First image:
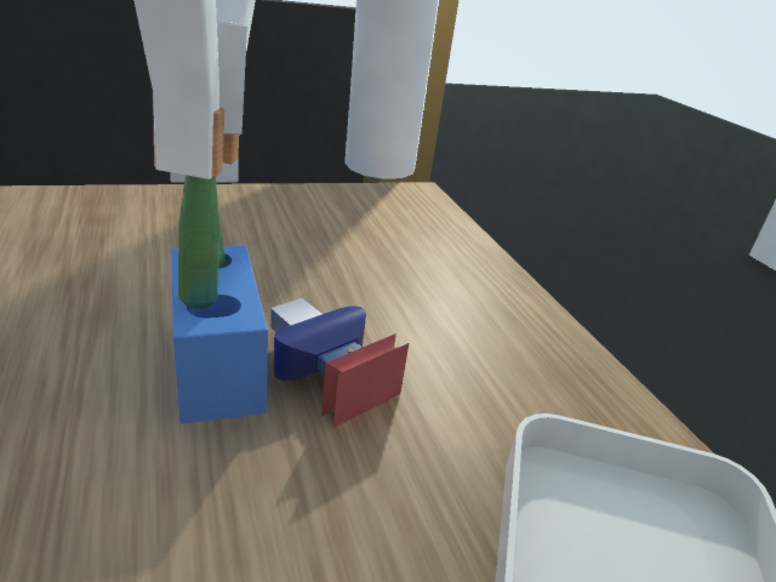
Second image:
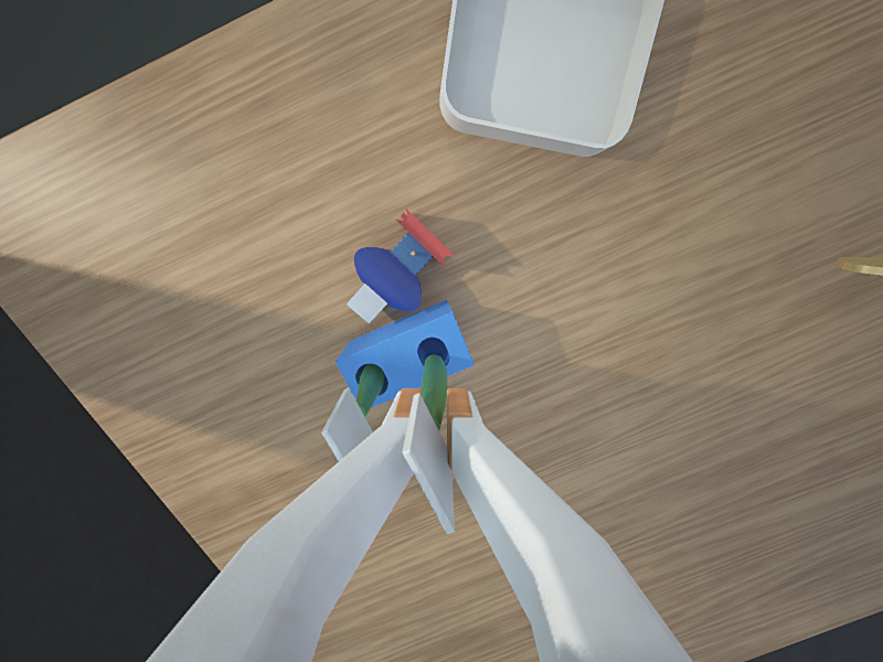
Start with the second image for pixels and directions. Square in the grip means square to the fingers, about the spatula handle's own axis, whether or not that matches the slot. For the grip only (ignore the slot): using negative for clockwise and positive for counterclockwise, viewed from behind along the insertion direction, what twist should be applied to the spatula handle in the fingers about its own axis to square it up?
-25°
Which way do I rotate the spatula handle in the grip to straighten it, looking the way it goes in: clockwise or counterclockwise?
clockwise
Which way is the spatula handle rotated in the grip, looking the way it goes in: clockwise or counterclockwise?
counterclockwise
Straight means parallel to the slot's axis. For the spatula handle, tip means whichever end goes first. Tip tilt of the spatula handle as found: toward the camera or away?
As found, the tip is tilted 3° away from the camera.
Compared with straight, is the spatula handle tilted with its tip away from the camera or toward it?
It's tilted with its tip away from the camera.
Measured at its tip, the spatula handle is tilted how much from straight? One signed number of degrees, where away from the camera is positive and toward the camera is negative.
+3°
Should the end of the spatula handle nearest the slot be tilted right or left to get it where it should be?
left
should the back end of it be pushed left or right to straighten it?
right
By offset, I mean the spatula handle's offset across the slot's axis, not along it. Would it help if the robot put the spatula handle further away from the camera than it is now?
No
